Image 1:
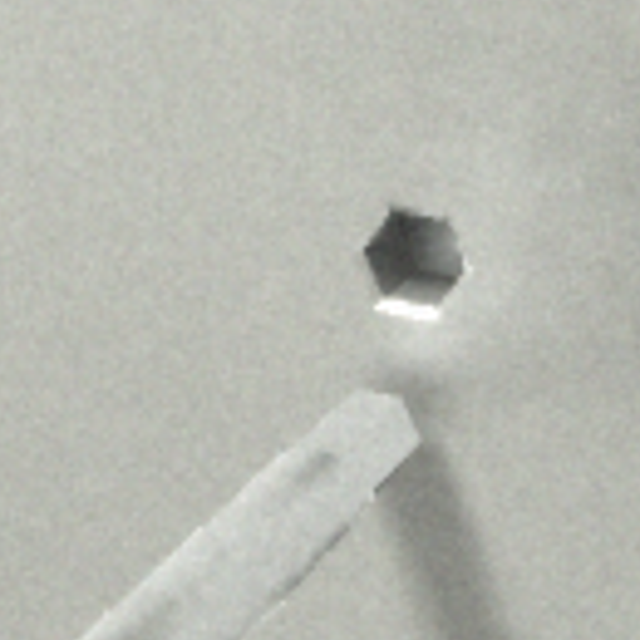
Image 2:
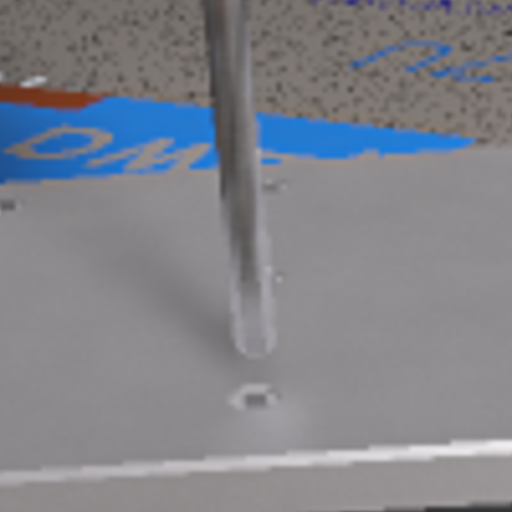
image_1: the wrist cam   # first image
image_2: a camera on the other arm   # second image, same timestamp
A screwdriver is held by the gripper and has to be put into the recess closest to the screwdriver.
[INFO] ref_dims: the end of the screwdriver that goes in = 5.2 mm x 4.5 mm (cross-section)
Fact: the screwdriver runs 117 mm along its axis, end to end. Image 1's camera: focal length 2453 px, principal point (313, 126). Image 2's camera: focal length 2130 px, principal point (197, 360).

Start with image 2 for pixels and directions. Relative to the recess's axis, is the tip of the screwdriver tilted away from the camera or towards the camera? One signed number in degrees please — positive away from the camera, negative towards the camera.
0.5
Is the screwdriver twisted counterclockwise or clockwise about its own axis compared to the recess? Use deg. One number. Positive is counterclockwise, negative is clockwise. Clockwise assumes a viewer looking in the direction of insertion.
0.9
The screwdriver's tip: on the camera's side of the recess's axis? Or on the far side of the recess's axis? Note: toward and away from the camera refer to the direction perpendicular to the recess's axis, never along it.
Far side
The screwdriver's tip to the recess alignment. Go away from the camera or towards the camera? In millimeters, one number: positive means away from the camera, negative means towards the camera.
-8.9
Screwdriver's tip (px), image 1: (377, 429)
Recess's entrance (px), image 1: (411, 262)
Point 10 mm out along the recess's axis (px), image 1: (347, 317)
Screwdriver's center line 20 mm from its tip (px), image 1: (235, 571)
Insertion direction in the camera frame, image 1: [0.36, -0.23, 0.91]
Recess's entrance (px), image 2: (253, 397)
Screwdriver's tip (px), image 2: (256, 348)
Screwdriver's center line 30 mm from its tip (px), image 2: (234, 114)
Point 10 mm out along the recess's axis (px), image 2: (246, 319)
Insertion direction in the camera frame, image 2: [0.09, 0.92, 0.38]
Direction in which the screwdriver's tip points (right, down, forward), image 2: [0.09, 0.92, 0.39]
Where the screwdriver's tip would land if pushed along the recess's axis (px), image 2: (257, 367)
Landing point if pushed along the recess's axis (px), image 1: (392, 414)
